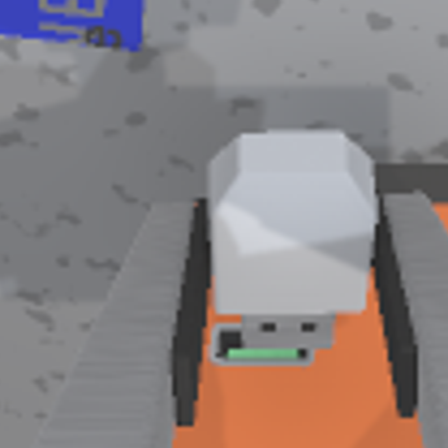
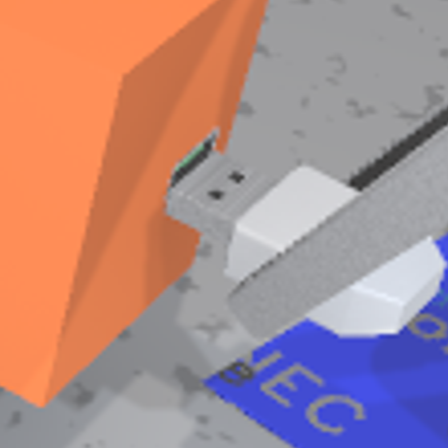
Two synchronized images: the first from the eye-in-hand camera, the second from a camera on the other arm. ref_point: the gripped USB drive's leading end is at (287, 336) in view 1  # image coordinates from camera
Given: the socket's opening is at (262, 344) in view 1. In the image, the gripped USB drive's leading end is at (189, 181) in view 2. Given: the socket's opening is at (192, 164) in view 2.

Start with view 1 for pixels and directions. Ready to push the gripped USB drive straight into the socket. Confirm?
No. Swing the gripped USB drive's back end 4° left, pivoting on its leading end. Twist it 5° clockwise, as seen from its back end. Shift the gripped USB drive 3.4 mm left. Then guide it straight in.
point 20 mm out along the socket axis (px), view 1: (250, 256)
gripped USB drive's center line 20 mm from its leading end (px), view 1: (290, 246)
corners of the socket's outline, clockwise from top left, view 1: (219, 328), (309, 330), (307, 360), (215, 358)
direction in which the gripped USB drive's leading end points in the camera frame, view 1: [0.03, 0.60, 0.80]
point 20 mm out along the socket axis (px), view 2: (317, 221)
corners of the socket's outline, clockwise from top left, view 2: (175, 168), (215, 132), (207, 160), (167, 196)
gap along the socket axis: 1.5 mm
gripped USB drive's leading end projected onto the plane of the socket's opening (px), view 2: (180, 177)
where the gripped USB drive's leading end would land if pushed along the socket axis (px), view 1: (287, 342)
